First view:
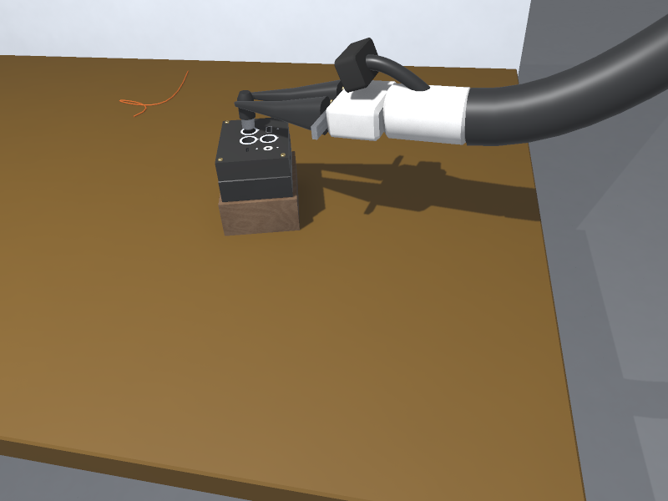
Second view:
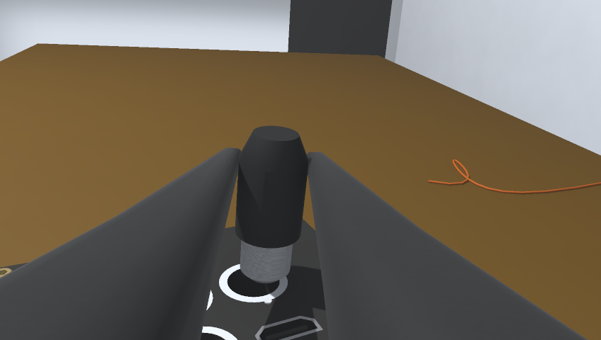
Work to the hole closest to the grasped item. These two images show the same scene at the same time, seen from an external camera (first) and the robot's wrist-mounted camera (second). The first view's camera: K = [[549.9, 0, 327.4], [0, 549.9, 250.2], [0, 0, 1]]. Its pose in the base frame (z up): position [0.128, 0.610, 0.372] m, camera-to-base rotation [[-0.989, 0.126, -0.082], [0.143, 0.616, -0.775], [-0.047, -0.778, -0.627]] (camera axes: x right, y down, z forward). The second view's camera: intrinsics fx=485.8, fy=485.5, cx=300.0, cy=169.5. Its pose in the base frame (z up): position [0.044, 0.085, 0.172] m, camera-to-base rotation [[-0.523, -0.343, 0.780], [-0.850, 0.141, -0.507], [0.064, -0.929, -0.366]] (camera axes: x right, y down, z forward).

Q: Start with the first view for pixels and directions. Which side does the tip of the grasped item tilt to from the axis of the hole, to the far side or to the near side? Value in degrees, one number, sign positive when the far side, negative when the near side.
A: -1

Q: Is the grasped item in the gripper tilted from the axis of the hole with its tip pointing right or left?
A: Left

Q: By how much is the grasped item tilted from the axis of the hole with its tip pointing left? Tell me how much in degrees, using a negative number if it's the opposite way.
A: 2

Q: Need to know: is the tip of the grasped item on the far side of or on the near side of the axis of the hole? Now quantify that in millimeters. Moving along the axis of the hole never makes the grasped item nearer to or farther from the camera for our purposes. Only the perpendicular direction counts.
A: Far side, 3.6 mm

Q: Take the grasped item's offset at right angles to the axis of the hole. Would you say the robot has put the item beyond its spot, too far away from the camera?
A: Yes
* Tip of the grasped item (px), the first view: [248, 128]
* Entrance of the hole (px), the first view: [249, 130]
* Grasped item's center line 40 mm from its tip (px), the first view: [244, 94]
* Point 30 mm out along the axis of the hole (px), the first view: [245, 106]
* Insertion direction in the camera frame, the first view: [0.05, 0.78, 0.63]
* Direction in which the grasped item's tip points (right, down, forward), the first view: [0.01, 0.79, 0.61]
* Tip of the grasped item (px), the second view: [264, 272]
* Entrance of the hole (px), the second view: [253, 281]
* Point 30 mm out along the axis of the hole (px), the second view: [256, 184]
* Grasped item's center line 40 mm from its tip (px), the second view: [275, 142]
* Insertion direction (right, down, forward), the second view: [-0.06, 0.93, 0.37]
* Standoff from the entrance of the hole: 1.6 mm
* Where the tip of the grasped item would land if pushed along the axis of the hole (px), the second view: [264, 277]
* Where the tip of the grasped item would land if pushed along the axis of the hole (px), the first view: [248, 129]

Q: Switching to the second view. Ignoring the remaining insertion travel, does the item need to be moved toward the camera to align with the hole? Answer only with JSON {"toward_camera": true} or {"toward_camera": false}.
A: {"toward_camera": true}

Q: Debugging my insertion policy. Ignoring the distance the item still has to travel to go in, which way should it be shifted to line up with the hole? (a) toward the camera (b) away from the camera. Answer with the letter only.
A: a

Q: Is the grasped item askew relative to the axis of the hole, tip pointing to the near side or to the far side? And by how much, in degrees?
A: Far side, 1°
